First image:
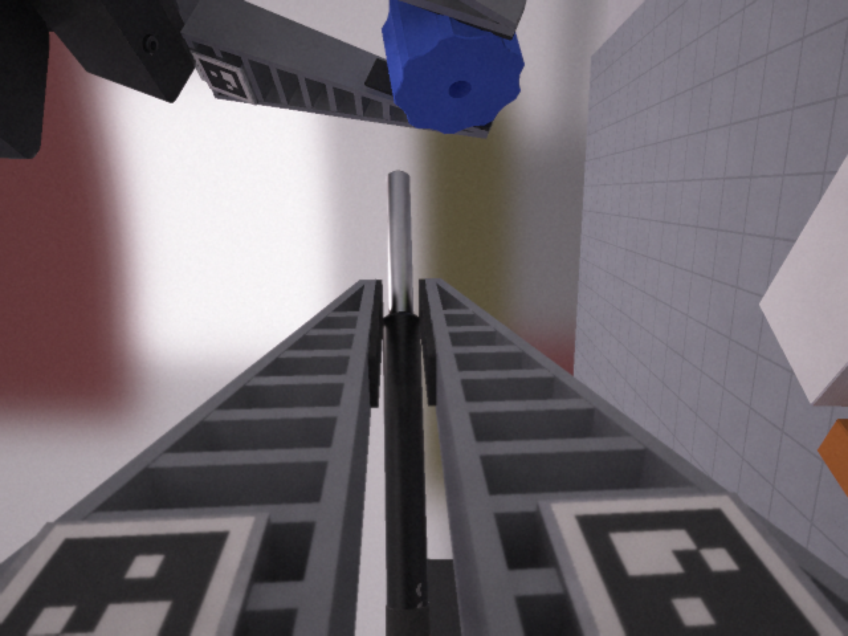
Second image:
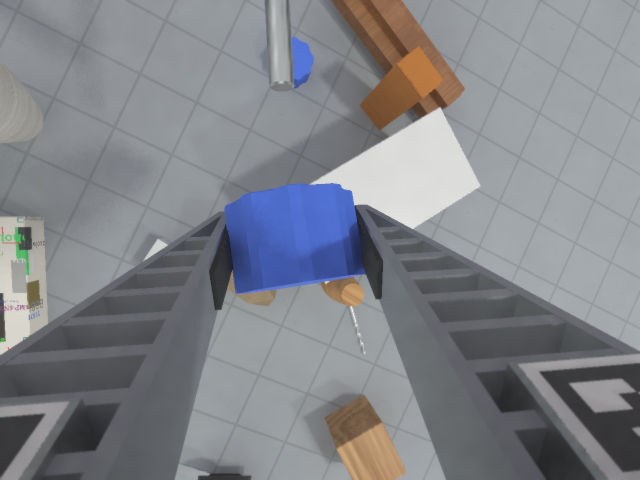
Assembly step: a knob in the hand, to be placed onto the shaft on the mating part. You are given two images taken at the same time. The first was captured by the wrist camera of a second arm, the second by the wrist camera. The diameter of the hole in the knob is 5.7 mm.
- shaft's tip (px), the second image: (281, 87)
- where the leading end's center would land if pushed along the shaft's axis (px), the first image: (464, 175)
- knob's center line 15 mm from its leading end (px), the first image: (448, 42)
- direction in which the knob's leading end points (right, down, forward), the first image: [0.17, 0.93, -0.31]
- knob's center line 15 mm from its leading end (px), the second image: (297, 259)
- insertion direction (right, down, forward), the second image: [-0.05, -1.00, -0.02]
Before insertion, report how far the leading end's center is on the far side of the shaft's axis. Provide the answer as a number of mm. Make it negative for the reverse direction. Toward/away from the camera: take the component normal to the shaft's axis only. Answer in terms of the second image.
15.3
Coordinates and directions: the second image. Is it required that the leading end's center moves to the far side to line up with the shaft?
no
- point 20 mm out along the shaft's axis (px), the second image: (287, 180)
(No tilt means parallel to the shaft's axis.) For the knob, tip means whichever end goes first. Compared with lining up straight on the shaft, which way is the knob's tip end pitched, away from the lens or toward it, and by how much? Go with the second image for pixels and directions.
Away from the lens, 7°
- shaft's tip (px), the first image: (398, 175)
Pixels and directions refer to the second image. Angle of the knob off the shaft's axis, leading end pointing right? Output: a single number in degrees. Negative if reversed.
-5
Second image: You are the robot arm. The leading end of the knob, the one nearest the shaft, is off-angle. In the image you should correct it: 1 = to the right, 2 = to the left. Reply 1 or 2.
1
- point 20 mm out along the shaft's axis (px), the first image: (396, 100)
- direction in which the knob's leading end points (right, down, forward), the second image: [-0.16, -0.98, 0.10]
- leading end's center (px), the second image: (289, 201)
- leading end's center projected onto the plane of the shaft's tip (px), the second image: (284, 110)
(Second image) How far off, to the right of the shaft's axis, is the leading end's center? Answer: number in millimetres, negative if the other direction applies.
0.2
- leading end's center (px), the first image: (459, 89)
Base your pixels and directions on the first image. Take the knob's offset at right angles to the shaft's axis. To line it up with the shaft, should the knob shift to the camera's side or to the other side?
the camera's side
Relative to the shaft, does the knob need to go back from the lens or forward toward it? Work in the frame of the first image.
Forward toward the lens, 1.0 mm.
